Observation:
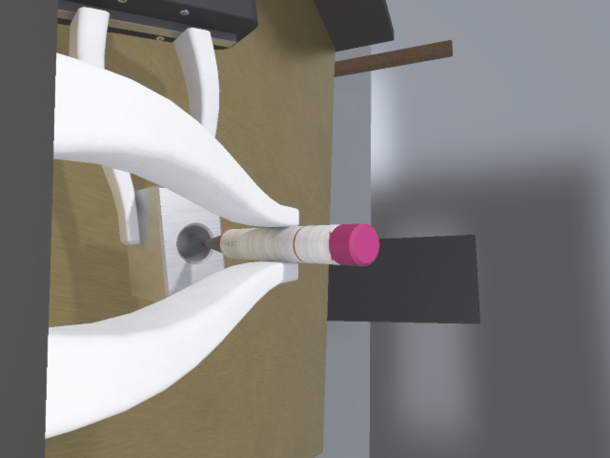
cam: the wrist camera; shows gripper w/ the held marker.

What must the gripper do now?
It's lined up and straight, so guide it straight in.
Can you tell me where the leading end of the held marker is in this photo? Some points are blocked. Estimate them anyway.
(201,243)
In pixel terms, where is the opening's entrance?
(196,243)
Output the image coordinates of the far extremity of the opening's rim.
(212,243)
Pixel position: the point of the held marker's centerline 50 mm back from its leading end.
(257,244)
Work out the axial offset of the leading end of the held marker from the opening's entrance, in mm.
9.9 mm
